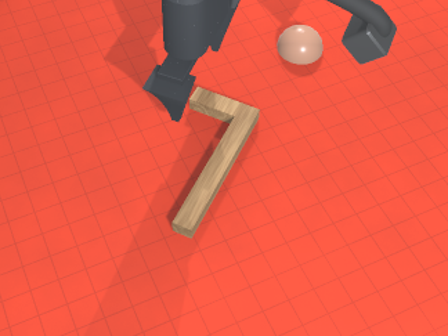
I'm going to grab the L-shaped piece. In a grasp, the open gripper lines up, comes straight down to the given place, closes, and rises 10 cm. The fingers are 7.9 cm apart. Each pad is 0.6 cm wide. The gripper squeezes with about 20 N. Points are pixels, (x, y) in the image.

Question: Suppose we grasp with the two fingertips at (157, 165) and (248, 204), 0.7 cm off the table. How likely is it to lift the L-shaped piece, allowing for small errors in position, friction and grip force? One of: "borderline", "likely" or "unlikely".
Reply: likely
